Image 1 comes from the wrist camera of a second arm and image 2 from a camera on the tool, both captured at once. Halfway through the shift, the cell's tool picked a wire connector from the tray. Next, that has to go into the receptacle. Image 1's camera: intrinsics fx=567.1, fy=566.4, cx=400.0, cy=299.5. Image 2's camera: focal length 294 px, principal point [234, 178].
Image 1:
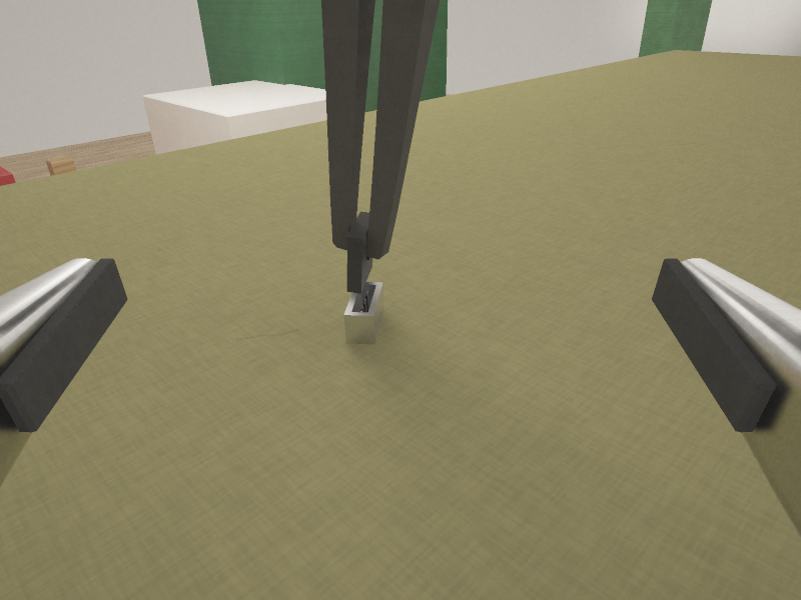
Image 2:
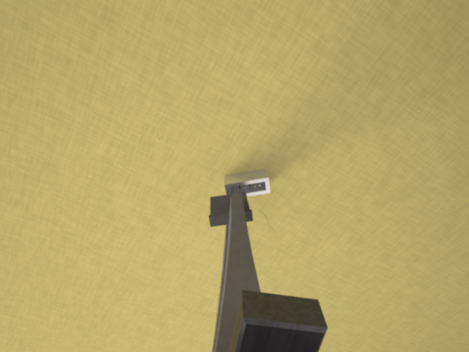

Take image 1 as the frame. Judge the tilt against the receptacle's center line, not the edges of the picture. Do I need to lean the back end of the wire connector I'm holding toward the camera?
No.
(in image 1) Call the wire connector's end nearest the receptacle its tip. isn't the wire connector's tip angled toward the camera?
no
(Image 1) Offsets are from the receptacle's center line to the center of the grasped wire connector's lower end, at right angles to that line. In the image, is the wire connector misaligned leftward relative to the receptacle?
Yes
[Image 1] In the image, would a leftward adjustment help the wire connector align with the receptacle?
No
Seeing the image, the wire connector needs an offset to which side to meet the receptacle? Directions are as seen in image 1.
The right
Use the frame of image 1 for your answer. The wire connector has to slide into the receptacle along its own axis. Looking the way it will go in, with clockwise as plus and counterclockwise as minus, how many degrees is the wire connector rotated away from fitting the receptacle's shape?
+3°
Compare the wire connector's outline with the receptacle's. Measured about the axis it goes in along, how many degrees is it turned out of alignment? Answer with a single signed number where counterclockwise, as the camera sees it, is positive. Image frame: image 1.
-3 degrees
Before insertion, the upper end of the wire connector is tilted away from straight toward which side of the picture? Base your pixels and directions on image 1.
Right
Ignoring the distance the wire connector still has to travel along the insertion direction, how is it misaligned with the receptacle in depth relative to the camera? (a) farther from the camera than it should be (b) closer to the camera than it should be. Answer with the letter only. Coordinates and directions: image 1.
a
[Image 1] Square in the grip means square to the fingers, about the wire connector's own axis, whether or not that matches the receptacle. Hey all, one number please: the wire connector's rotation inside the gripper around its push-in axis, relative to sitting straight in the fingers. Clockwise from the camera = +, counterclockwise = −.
-16°
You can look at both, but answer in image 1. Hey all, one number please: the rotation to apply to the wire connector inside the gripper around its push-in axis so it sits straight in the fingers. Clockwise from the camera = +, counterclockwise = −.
16°
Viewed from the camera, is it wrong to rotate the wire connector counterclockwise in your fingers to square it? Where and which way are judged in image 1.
Yes
